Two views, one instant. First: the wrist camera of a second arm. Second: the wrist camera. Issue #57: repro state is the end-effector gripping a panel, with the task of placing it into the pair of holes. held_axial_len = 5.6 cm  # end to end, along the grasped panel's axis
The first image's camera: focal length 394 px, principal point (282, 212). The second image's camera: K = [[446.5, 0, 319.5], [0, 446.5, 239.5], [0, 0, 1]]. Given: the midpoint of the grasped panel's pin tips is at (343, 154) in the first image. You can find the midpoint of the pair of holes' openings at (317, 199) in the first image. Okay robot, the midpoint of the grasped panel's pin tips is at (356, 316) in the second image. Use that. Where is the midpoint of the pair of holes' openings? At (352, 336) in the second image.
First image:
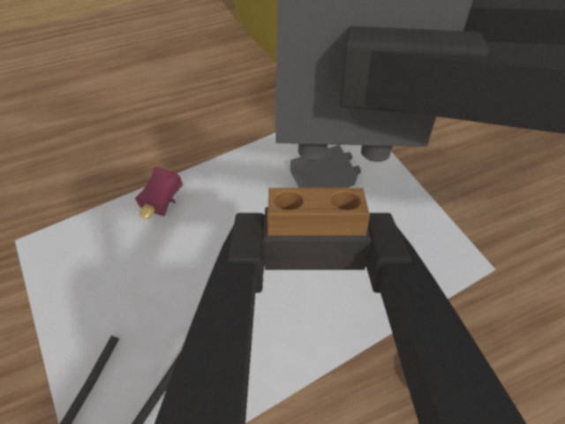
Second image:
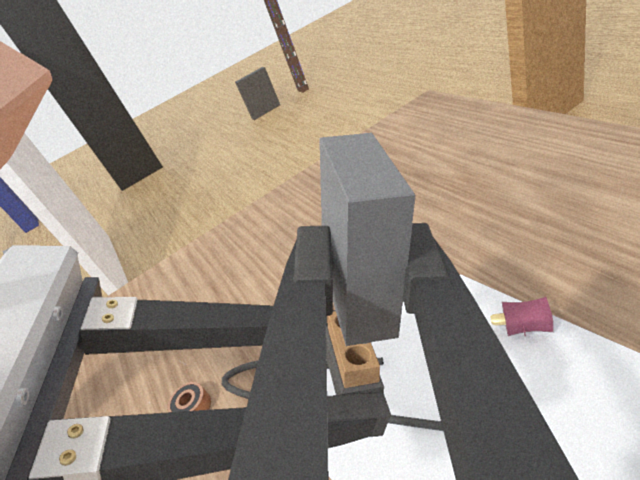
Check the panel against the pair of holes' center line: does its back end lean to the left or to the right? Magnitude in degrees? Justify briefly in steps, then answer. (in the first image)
Tip at (343, 154)
30 mm back along its center line: (360, 38)
If it were straight, that would be at (358, 38)
The difference has a component of 2.9 px to the right
At about 4.63 px/mm, that's 2.9 / 4.63 = 0.6 mm
Its back end leans asin(0.6 / 30) = 1° that way, so its tip points to the left
Final answer: 1° right
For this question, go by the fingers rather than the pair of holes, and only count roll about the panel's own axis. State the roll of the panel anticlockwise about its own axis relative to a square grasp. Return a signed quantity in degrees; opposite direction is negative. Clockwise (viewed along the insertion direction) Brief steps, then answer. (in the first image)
Across its tip, its midline runs from (298, 153) to (388, 155)
Square in the fingers, that would run from (298, 149) to (389, 159)
So it's rolled about 10° anticlockwise
Final answer: 10
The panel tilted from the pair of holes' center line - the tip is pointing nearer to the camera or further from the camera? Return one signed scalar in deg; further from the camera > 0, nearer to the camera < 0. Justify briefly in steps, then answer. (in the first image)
If it were straight, the panel would be seen about 57° from end-on
It's seen about 57° from end-on
Its back end leans 57 - 57 = 0°
Final answer: 0
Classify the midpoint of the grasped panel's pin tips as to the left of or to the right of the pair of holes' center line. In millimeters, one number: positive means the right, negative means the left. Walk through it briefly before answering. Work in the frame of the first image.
Tip at (343, 154), pair of holes at (317, 199)
Gap along the axis ≈ 16.1 mm
Pushed straight in, it lands at (338, 200)
Its miss has a component of 20.6 px to the right
Scale that way ≈ 3.39 px/mm
Offset = 20.6 / 3.39 = 6.1 mm
Final answer: 6.1
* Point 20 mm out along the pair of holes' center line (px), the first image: (321, 141)
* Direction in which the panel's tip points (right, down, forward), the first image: [-0.02, 0.75, 0.67]
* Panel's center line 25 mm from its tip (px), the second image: (358, 257)
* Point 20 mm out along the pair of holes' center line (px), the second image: (352, 295)
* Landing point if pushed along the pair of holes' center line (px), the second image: (355, 349)
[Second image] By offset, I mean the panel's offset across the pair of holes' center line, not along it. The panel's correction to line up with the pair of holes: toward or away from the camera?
Away
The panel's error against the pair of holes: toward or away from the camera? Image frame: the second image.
Toward
